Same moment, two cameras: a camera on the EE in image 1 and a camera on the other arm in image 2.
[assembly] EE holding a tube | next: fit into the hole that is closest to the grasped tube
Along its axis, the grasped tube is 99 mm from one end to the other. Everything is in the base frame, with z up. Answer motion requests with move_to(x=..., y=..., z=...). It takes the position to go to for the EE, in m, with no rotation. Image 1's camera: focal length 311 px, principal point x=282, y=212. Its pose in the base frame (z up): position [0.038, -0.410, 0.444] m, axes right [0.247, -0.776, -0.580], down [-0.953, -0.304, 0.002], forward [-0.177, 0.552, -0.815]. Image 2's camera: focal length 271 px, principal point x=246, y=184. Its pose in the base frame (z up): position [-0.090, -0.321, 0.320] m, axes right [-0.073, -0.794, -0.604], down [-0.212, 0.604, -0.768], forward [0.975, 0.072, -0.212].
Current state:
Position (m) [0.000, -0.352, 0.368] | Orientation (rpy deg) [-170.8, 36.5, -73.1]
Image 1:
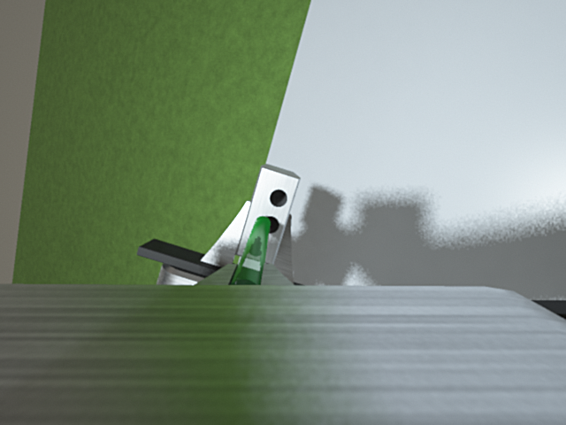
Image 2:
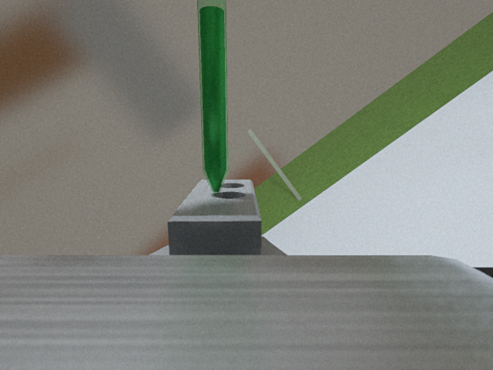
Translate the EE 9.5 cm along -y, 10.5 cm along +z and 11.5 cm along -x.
move_to(x=-0.115, y=-0.447, z=0.473)
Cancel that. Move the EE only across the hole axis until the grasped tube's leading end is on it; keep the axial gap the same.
move_to(x=-0.001, y=-0.356, z=0.365)
